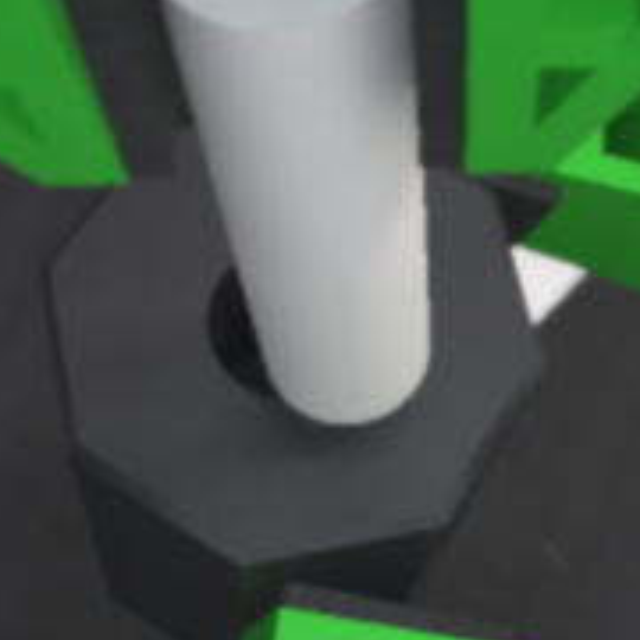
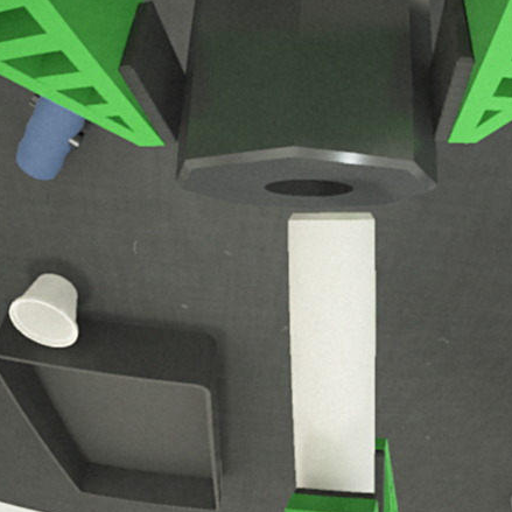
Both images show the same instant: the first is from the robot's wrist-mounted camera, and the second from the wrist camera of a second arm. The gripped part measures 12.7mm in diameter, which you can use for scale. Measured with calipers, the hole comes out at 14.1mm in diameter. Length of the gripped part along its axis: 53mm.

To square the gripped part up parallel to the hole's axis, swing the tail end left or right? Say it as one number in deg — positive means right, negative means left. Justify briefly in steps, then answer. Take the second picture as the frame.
Tip at (331, 213)
30 mm back along its center line: (333, 407)
If it were straight, that would be at (330, 415)
The difference has a component of 4.5 px right
At about 6.61 px/mm, that's 4.5 / 6.61 = 0.7 mm
Its tail end leans asin(0.7 / 30) = 1° that way, so its tip points left
=> -1

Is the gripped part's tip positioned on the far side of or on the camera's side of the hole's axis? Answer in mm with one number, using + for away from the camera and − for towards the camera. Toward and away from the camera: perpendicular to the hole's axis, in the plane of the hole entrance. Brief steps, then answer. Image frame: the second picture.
The second picture: tip at (331, 213), hole at (308, 188)
The first picture: tip at (347, 351), hole at (293, 321)
Let g be the gap along the axis, d the offset away from the second picture's camera, and s the offset to the right in the second picture
s ≈ 3.5 mm
In the second picture it looks 3.5 mm out along the axis: 0.98 g + 0.19 d = 3.5
In the first picture it looks 4.5 mm across the axis (right is positive): -0.99 d - 0.11 s = 4.5
Solving: g = 4.5 mm, d = -4.9 mm
=> -4.9

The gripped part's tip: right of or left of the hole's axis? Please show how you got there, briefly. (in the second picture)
Tip at (331, 213), hole at (308, 188)
Gap along the axis ≈ 4.5 mm
Pushed straight in, it lands at (331, 182)
Its miss has a component of 22.8 px right
Scale that way ≈ 6.53 px/mm
Offset = 22.8 / 6.53 = 3.5 mm
=> Right

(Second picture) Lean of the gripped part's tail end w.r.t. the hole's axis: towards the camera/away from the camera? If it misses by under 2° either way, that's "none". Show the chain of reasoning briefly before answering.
Tip at (331, 213)
30 mm back along its center line: (333, 407)
If it were straight, that would be at (330, 415)
The difference has a component of 6.8 px away from the camera
At about 1.6 px/mm, that's 6.8 / 1.6 = 4.2 mm
Its tail end leans asin(4.2 / 30) = 8° that way, so its tip points towards the camera
=> Away

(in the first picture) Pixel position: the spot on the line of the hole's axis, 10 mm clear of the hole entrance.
(299, 268)

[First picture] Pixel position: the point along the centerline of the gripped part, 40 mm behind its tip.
(301, 66)

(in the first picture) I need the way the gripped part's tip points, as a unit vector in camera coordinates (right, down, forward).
[0.02, 0.32, 0.95]

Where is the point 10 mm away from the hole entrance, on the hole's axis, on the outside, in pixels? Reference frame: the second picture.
(307, 252)

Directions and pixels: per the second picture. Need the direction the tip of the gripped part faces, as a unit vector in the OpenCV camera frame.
[-0.01, -1.00, -0.04]

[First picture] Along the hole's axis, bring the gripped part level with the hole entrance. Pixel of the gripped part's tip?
(343, 373)

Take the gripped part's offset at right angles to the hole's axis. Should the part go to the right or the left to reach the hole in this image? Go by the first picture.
The left
